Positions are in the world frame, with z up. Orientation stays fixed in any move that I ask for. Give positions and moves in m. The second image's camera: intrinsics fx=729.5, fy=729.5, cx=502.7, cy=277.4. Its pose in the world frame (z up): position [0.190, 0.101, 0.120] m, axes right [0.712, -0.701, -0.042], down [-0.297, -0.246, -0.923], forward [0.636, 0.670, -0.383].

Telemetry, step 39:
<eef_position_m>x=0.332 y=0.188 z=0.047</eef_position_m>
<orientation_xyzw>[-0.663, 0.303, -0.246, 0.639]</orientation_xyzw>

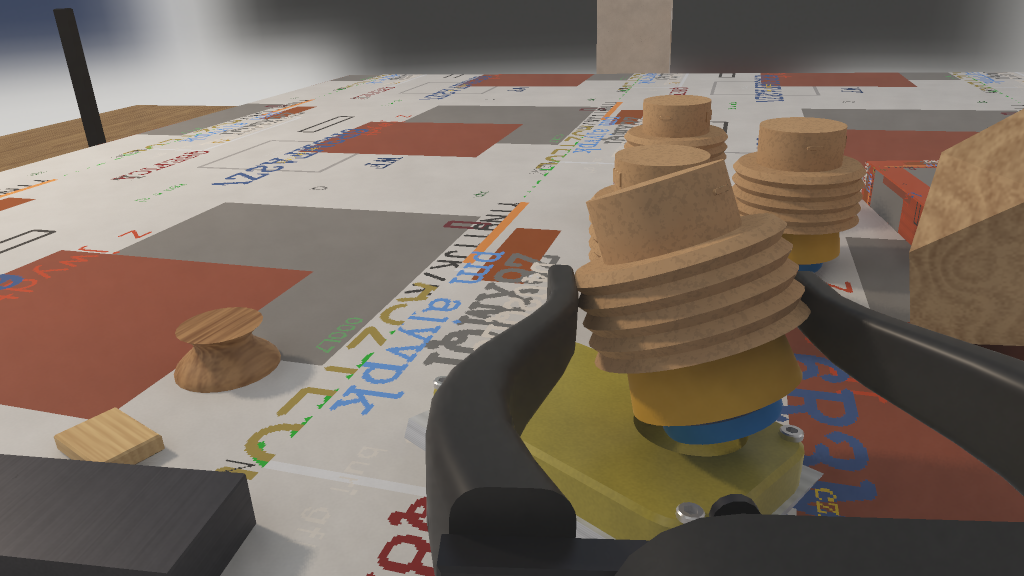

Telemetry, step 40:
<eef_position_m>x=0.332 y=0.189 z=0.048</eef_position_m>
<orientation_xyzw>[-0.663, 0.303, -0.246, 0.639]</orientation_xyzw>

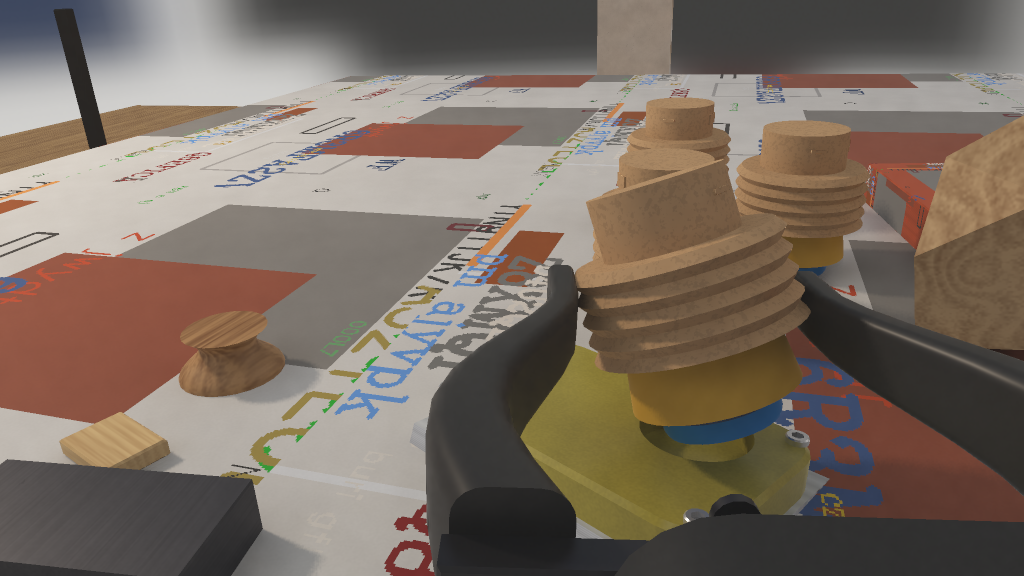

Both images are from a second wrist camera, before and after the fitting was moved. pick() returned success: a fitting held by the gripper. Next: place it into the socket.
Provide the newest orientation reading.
[-0.663, 0.303, -0.246, 0.639]
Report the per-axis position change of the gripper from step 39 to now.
x=0.000 y=0.001 z=0.001
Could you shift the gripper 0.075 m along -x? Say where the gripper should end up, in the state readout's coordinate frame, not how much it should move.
x=0.257 y=0.189 z=0.048
